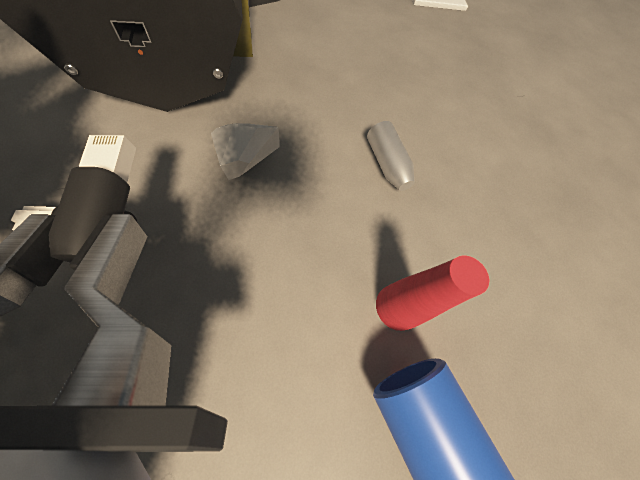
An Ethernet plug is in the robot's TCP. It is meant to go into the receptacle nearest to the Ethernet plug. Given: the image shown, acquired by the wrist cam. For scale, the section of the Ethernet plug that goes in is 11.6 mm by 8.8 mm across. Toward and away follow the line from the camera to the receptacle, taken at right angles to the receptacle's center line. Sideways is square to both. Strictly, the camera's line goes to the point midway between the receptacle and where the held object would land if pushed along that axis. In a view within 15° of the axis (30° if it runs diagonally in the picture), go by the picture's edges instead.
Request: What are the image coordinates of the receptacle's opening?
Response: (131, 31)

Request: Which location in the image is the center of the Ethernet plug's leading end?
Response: (113, 141)

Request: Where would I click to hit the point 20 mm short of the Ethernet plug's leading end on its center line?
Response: (98, 191)

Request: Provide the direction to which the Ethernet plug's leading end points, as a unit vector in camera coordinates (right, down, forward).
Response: [0.00, -0.94, 0.33]

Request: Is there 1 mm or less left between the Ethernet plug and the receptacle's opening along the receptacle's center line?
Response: no

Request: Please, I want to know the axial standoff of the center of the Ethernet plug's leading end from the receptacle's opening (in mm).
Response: 64.2

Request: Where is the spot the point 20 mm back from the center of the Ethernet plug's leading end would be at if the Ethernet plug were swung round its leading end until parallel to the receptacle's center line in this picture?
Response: (103, 189)

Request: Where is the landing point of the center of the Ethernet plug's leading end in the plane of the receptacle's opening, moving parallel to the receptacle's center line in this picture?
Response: (137, 30)

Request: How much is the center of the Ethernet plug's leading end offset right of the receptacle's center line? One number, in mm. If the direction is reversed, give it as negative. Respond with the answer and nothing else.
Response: 1.8

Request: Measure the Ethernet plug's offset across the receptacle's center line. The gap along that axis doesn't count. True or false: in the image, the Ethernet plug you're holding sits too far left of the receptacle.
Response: False

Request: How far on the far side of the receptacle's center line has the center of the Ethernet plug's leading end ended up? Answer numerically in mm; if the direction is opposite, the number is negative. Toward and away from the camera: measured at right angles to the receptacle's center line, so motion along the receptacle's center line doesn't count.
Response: -2.0

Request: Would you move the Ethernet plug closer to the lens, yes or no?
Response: No

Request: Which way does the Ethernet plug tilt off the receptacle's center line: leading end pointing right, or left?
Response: right

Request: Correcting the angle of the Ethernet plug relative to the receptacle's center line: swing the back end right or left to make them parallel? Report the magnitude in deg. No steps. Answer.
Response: 3.1° right

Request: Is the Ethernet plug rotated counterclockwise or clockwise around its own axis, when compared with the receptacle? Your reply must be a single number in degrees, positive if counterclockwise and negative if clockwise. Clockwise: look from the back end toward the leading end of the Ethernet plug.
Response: 6.6

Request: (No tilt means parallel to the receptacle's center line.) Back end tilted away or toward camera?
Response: away
